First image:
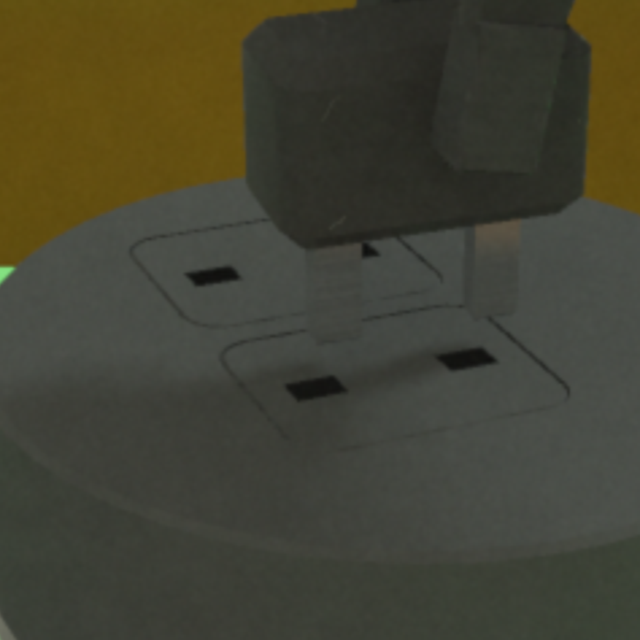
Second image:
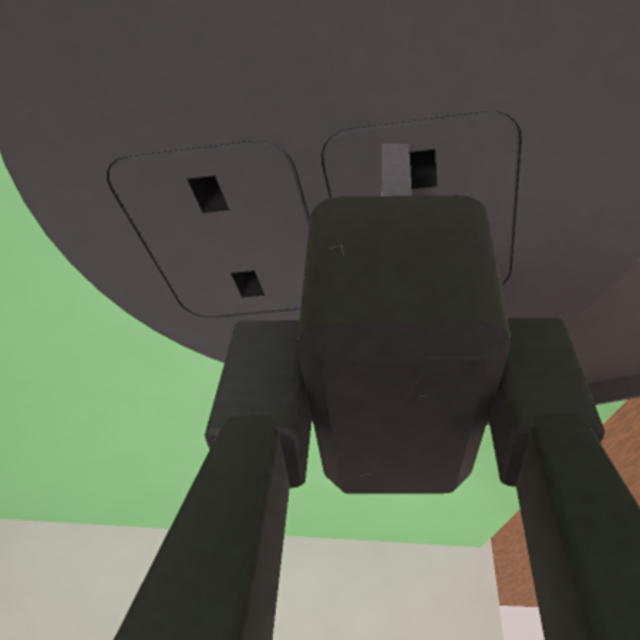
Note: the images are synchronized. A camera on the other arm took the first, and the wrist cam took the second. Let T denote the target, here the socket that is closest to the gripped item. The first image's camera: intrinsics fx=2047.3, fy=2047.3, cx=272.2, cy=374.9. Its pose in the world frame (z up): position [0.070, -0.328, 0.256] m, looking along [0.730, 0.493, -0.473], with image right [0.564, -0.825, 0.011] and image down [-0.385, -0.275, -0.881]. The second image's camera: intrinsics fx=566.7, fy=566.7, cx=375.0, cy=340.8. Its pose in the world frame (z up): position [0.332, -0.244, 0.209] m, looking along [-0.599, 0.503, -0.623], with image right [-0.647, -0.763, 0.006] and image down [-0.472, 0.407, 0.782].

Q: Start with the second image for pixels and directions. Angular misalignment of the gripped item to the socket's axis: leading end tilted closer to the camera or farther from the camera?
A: closer

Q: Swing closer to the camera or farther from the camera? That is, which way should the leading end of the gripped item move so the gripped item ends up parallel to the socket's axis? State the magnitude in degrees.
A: farther, 2 degrees

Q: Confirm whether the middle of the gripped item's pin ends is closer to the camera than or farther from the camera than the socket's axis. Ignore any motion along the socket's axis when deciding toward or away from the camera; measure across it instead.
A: closer

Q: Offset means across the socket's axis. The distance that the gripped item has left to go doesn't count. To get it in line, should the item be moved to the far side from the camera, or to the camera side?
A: To the far side from the camera, 5.3 mm.

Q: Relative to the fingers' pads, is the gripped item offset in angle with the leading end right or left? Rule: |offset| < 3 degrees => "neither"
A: neither

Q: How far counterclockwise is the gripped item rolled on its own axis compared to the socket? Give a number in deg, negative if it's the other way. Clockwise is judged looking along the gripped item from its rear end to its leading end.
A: -7

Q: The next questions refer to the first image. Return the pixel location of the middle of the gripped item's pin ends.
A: (412, 324)

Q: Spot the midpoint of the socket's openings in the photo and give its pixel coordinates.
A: (392, 373)

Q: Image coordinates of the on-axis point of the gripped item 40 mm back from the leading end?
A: (415, 37)

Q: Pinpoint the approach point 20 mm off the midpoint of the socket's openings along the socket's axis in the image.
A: (398, 234)

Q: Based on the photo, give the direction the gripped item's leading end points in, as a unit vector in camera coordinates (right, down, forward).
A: [0.03, 0.88, 0.48]

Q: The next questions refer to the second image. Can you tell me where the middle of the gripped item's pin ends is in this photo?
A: (393, 215)

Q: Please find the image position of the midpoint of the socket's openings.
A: (425, 222)

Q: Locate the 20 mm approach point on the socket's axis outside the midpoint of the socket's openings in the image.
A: (433, 305)

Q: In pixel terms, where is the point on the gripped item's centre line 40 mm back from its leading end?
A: (400, 427)

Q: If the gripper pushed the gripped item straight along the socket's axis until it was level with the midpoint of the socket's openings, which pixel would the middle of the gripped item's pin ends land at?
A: (393, 201)

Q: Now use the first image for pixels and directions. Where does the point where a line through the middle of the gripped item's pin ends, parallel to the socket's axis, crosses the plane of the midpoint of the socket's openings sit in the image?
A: (411, 349)
